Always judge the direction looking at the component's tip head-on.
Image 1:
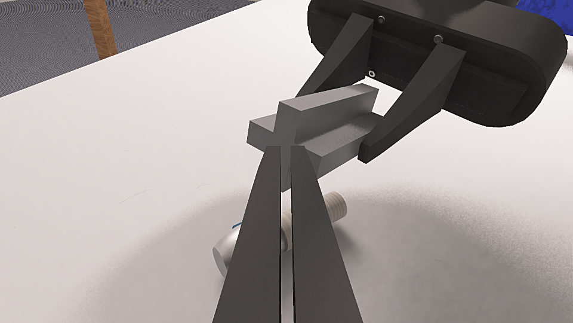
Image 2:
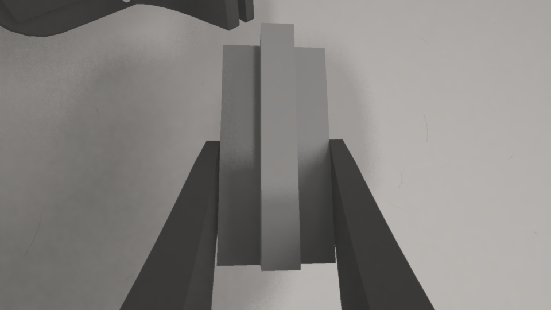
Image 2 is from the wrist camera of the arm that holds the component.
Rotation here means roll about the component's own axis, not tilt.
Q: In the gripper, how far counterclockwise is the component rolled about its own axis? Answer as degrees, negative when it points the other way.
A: 4.4

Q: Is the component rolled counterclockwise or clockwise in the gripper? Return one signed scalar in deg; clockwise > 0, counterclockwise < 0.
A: -4.4
